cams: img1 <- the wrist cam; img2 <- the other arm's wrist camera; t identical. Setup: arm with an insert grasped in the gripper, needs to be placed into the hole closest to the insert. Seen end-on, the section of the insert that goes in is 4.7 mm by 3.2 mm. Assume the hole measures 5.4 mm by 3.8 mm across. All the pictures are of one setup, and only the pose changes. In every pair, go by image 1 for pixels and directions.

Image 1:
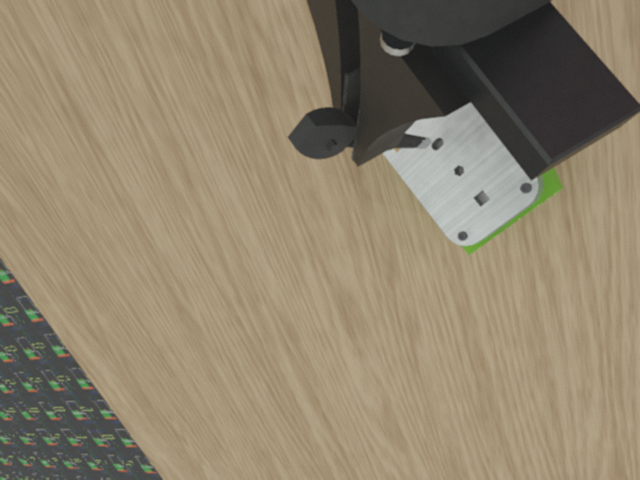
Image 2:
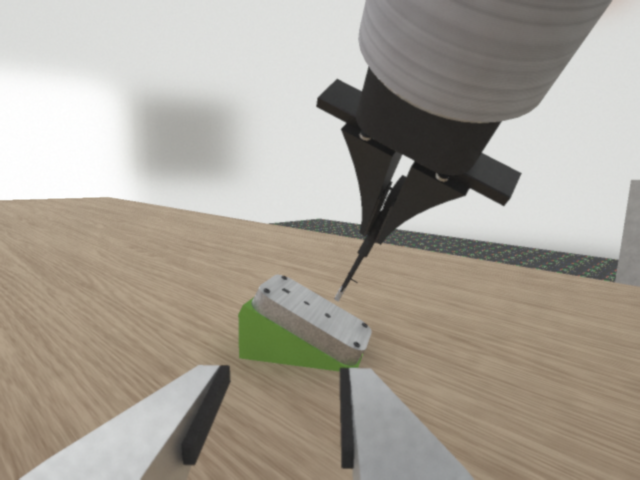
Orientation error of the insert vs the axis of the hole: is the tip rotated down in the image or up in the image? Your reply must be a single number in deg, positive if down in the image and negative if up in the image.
0
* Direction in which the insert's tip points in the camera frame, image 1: [0.58, -0.15, 0.80]

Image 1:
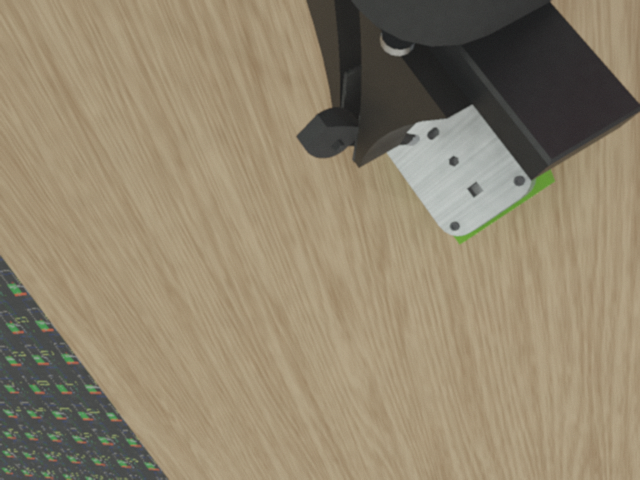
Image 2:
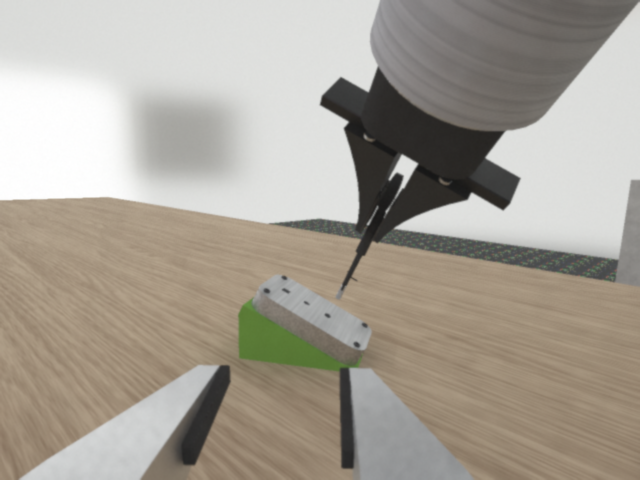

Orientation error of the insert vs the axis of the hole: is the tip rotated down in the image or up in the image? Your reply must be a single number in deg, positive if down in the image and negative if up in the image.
1

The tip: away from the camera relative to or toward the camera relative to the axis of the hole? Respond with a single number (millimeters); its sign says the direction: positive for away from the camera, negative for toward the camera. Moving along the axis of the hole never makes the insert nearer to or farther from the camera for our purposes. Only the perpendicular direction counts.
3
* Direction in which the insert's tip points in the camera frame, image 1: [0.50, -0.18, 0.85]

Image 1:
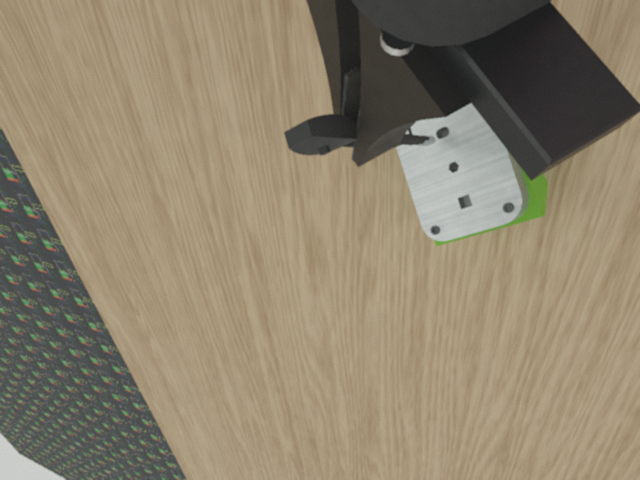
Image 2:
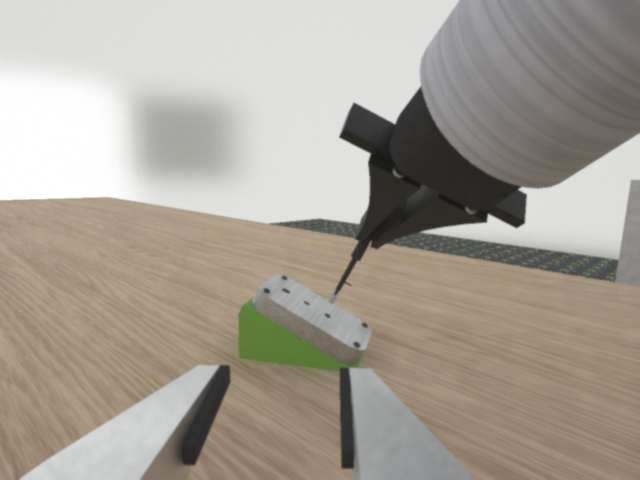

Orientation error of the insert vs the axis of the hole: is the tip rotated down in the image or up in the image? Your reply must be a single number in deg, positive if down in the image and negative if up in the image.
0

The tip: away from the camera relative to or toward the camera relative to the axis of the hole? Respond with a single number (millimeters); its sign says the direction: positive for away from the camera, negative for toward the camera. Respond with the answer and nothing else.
2
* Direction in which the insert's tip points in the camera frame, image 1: [0.61, -0.17, 0.78]
